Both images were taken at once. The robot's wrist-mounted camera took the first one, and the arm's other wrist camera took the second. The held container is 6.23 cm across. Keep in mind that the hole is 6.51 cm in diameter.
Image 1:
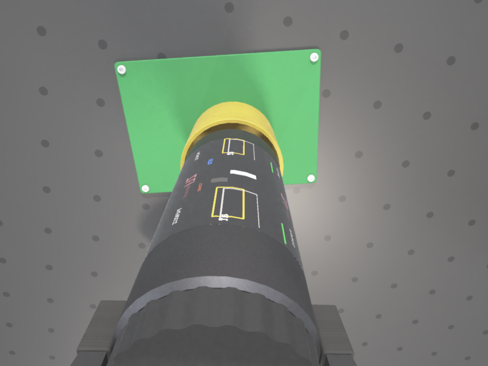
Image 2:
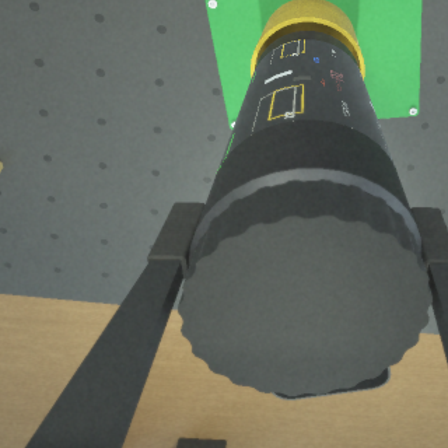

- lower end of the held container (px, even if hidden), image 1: (232,174)
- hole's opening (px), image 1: (232,169)
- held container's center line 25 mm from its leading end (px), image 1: (230,191)
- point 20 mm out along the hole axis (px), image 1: (231,181)
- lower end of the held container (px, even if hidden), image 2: (307,80)
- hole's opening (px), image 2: (308,73)
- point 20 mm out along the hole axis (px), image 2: (307,87)
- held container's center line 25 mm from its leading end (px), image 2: (307,98)
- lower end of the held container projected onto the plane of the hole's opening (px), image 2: (308,74)
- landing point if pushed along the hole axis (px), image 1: (232,168)
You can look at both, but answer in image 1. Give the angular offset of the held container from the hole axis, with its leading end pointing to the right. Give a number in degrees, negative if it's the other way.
1
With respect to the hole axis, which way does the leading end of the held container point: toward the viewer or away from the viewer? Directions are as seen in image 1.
toward
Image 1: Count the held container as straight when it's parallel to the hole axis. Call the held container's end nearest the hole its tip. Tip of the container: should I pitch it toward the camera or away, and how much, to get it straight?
Away, 2°
